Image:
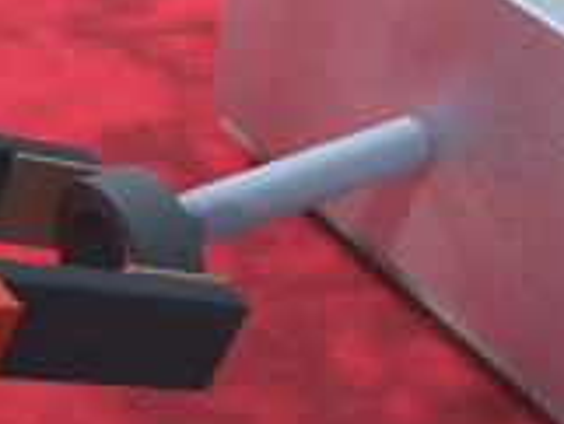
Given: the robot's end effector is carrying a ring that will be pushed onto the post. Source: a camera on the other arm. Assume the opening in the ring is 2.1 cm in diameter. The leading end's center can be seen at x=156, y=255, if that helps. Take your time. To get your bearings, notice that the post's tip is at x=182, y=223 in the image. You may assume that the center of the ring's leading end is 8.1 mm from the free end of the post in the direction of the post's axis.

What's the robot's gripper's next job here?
It's lined up and straight, so slide it straight on.
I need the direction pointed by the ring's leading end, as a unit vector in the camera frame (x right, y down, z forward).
[0.84, -0.26, 0.47]
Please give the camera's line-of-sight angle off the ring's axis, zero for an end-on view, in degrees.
63.5°
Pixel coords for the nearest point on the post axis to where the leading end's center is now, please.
x=139, y=239
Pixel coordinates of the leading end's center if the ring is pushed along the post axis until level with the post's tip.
x=200, y=239
